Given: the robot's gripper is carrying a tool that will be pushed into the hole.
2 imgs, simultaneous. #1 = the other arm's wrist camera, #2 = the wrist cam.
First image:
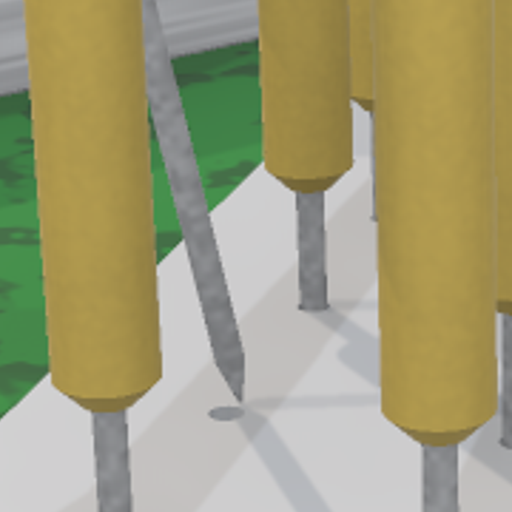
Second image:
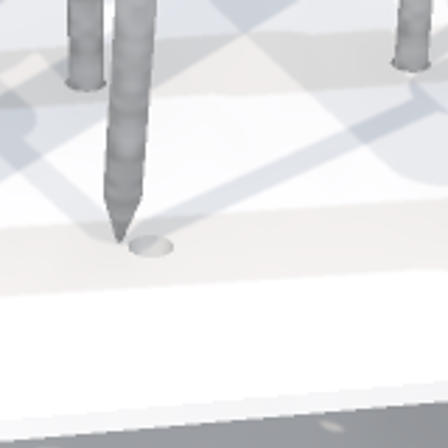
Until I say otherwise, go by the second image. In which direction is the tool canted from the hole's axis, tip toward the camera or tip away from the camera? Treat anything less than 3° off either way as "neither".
Away
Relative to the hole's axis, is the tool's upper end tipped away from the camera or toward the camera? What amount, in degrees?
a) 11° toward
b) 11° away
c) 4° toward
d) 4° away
a
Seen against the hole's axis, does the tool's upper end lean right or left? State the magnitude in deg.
Right, 3°
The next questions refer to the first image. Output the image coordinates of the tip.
(240, 402)
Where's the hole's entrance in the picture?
(226, 413)
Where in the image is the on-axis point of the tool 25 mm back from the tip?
(150, 46)
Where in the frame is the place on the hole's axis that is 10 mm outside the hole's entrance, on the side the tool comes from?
(219, 272)
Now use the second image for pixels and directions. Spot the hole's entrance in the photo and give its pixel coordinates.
(150, 246)
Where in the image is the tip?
(119, 241)
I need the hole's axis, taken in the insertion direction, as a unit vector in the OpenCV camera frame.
[-0.05, 0.78, 0.62]
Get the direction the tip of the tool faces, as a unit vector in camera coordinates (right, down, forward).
[-0.11, 0.65, 0.75]
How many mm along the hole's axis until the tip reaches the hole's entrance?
0.2 mm
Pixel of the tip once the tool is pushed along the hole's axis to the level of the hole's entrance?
(119, 244)
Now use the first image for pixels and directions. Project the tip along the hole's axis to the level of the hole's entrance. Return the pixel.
(240, 404)
